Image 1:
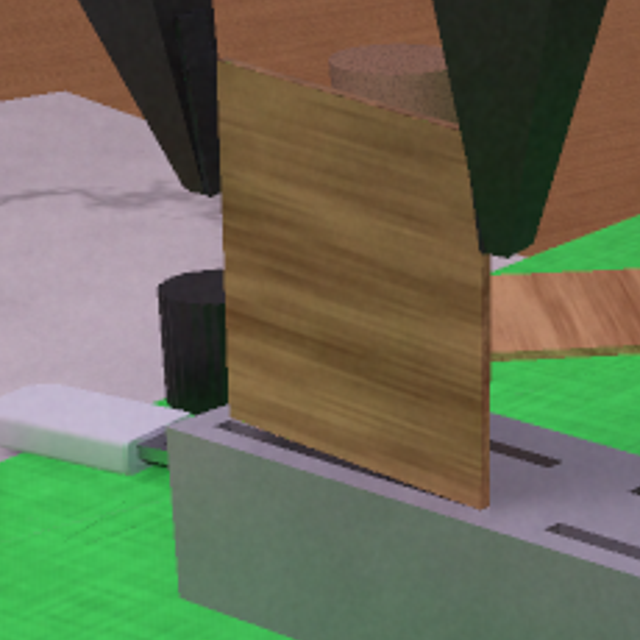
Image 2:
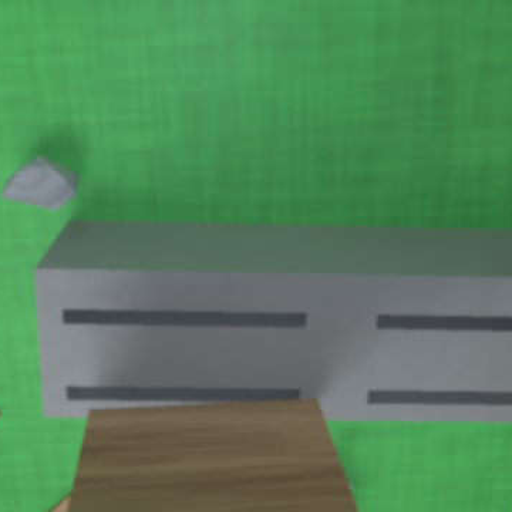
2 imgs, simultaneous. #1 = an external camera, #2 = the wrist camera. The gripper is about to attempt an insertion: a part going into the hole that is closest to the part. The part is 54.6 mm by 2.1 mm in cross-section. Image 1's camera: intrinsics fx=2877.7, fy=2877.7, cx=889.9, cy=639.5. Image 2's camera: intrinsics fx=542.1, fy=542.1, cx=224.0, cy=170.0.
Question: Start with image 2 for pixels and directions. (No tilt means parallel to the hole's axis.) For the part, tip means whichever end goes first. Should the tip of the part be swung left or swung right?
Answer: It should be swung right.

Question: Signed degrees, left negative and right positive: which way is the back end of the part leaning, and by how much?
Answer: +3°

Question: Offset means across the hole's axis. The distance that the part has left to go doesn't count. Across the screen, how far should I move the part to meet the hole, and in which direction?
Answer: 5.3 mm to the left

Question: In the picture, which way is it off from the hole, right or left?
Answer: right

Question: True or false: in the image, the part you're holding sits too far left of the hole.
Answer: False

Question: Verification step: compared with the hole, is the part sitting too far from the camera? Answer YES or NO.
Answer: YES

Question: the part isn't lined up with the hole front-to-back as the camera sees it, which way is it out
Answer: back, away from the camera
